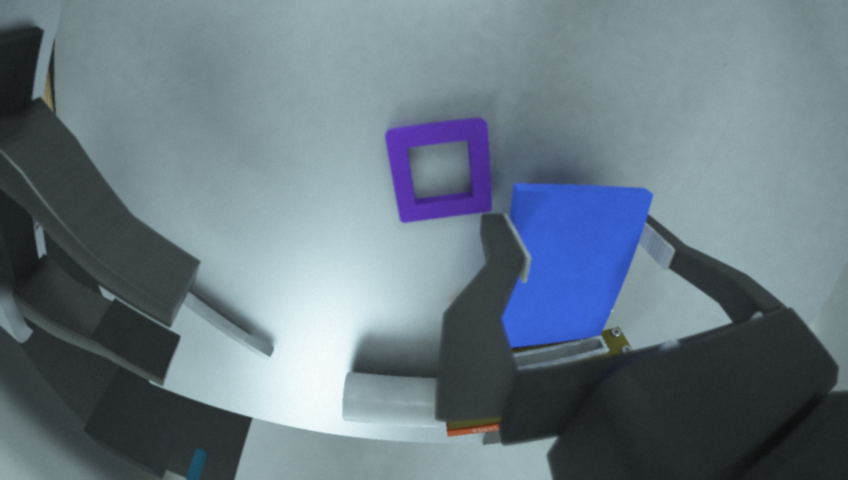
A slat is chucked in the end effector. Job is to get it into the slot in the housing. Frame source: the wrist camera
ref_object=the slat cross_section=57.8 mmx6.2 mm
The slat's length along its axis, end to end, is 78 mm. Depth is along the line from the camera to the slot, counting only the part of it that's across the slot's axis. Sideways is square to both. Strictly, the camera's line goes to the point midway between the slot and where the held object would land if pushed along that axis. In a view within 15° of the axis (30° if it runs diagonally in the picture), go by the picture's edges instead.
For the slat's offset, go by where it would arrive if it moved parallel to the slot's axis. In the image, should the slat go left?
No
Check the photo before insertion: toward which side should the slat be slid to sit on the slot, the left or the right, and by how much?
The right, 4.1 mm
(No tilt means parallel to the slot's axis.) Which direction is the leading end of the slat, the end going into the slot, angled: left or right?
left
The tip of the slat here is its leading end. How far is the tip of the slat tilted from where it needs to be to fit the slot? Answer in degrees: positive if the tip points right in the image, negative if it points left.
-6°
